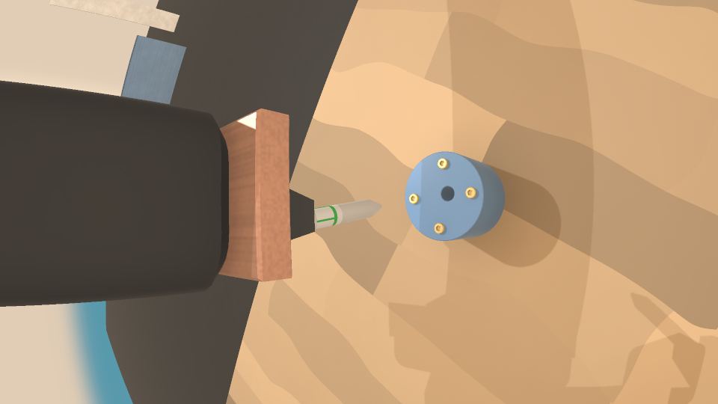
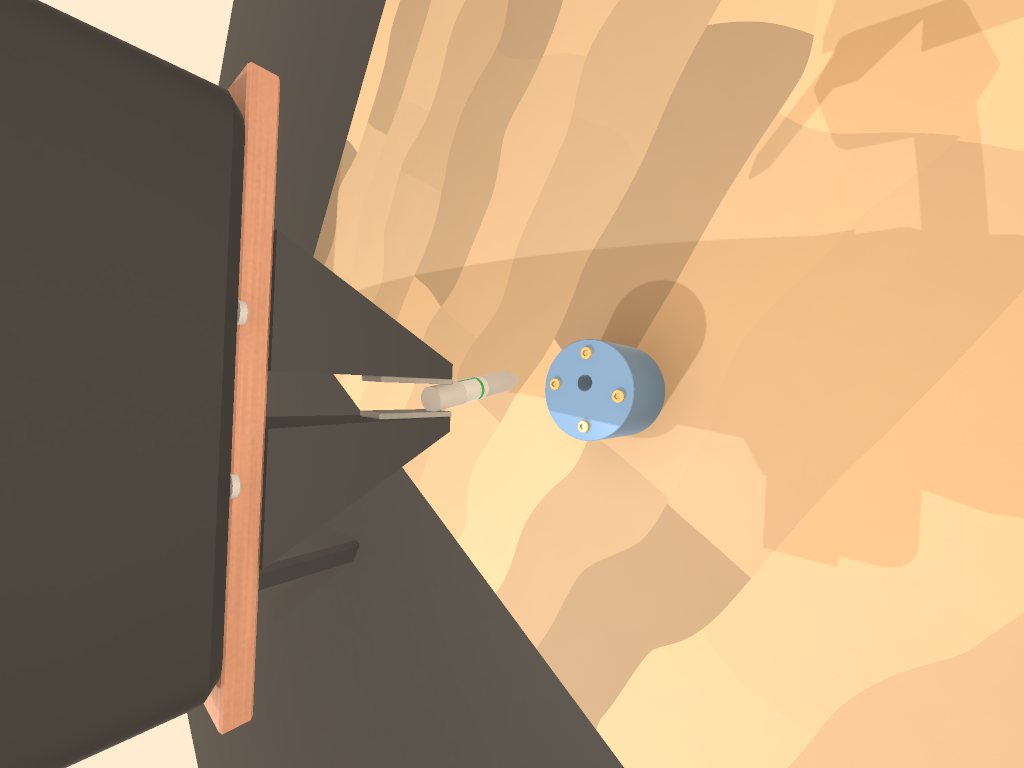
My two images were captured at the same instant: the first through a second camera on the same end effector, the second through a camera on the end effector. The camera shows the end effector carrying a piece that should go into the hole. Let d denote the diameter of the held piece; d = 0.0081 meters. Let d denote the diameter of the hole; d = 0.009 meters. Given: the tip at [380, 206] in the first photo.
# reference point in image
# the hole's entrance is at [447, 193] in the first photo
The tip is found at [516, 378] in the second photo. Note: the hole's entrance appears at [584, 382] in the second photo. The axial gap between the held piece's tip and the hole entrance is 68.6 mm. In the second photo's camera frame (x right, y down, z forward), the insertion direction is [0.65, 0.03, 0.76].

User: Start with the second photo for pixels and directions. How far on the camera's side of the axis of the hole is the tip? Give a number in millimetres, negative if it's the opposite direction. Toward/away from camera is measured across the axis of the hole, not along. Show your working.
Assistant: The second photo: tip at [516, 378], hole at [584, 382]
The first photo: tip at [380, 206], hole at [447, 193]
Let g be the gap along the axis, d the offset away from the second photo's camera, and s the offset downward in the second photo
s ≈ -0.1 mm
In the second photo it looks 27.4 mm out along the axis: 0.52 g + 0.86 d = 27.4
In the first photo it looks 9.2 mm across the axis (down is positive): -0.98 d + 0.18 s = 9.2
Solving: g = 68.2 mm, d = -9.4 mm
Answer: 9.4
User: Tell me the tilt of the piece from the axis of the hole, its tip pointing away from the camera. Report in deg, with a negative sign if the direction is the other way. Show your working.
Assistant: Tip at [516, 378]
50 mm back along its center line: [431, 399]
If it were straight, that would be at [414, 372]
The difference has a component of 15.2 px closer to the camera
At about 1.98 px/mm, that's 15.2 / 1.98 = 7.7 mm
Its rear end leans asin(7.7 / 50) = 9° that way, so its tip points farther from the camera
Answer: 9
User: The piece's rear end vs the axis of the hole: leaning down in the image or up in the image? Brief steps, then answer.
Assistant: Tip at [516, 378]
50 mm back along its center line: [431, 399]
If it were straight, that would be at [414, 372]
The difference has a component of 24.9 px down in the image
At about 3.19 px/mm, that's 24.9 / 3.19 = 7.8 mm
Its rear end leans asin(7.8 / 50) = 9° that way, so its tip points up in the image
Answer: Down
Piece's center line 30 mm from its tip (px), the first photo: [327, 216]
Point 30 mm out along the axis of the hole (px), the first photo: [422, 190]
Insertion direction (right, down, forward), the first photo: [0.65, 0.03, 0.76]
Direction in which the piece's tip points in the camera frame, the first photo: [0.75, -0.14, 0.65]
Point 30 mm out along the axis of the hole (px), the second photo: [552, 380]
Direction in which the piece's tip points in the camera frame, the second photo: [0.53, -0.14, 0.84]
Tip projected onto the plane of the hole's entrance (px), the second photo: [599, 383]
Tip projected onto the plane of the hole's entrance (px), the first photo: [448, 209]
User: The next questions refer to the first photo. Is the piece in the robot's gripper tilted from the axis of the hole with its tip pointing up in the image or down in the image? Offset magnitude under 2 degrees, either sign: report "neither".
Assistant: Up
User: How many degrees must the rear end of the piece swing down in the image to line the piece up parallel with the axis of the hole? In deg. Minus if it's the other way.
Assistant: -10
